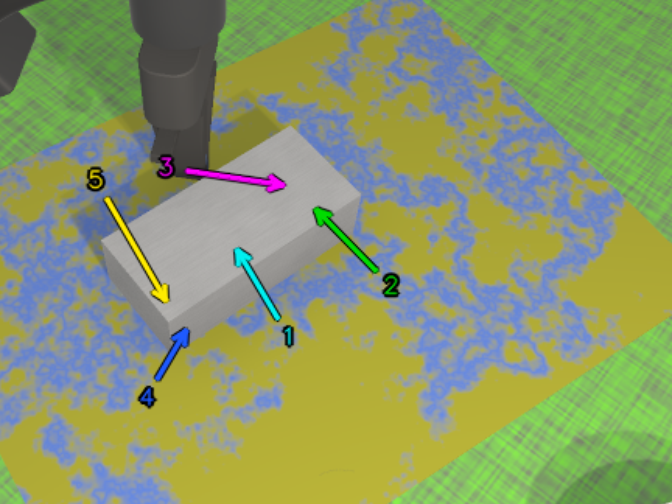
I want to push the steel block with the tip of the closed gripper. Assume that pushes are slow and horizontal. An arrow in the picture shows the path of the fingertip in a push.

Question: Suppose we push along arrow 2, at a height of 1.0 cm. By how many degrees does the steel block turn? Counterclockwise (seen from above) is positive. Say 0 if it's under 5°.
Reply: 22
